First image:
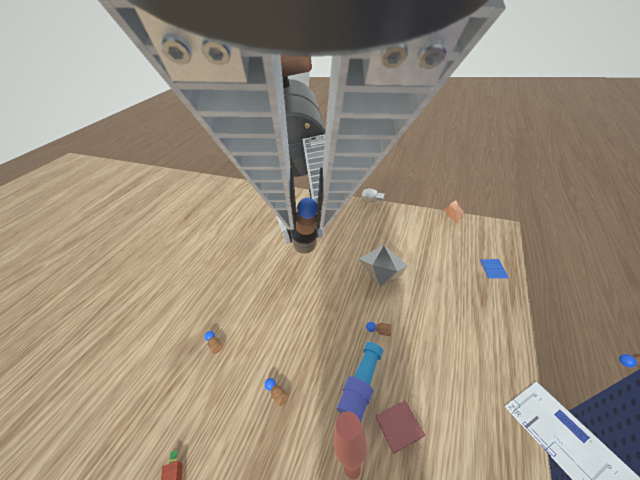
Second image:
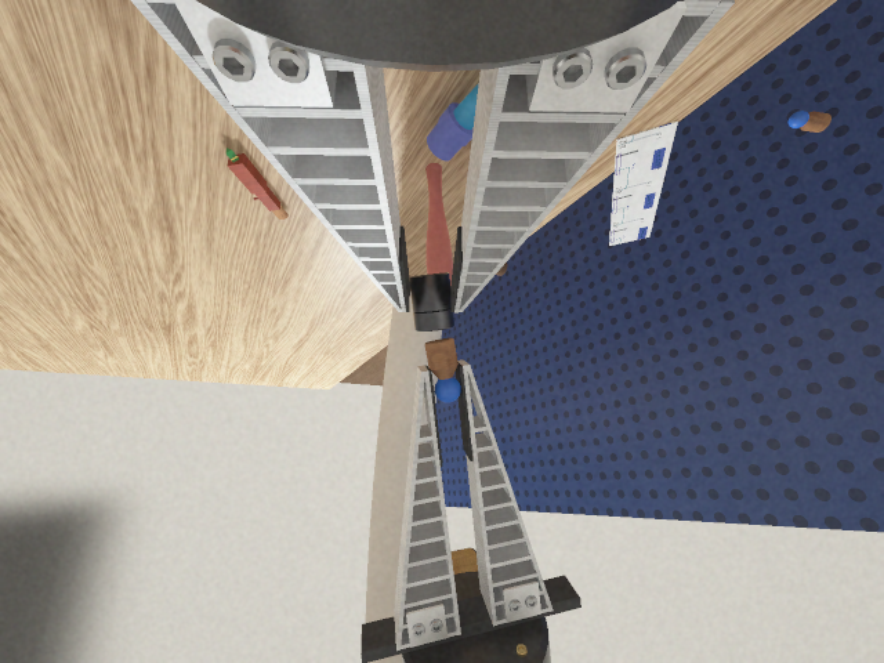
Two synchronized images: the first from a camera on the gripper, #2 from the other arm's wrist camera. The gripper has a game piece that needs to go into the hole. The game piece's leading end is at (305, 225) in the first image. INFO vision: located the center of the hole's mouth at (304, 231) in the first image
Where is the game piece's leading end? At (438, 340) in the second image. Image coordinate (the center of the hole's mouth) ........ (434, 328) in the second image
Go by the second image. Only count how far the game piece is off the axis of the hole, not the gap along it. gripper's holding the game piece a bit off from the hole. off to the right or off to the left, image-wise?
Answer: to the right
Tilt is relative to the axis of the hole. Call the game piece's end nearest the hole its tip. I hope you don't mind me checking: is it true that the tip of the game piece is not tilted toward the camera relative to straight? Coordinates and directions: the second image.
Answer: Yes
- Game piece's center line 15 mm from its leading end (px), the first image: (306, 214)
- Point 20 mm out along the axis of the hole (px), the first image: (304, 219)
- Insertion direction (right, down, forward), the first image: [-0.04, 0.31, 0.95]
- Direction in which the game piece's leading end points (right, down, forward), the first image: [-0.09, 0.41, 0.91]
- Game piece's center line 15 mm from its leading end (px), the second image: (444, 373)
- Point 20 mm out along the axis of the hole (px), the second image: (439, 371)
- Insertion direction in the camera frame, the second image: [-0.11, -0.98, -0.14]
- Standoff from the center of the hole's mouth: 5.4 mm
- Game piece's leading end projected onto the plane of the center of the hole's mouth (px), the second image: (437, 328)
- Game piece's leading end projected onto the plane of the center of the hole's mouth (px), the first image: (305, 228)
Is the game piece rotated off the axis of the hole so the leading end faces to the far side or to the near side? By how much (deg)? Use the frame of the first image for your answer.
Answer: 5.8° to the near side
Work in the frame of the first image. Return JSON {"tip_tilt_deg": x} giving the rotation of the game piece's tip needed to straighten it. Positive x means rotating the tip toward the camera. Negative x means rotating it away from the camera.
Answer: {"tip_tilt_deg": -5.8}
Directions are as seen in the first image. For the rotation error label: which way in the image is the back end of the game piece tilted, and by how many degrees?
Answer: Right, 3.1°
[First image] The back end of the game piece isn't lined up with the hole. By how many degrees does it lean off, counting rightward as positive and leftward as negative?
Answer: +3.1°
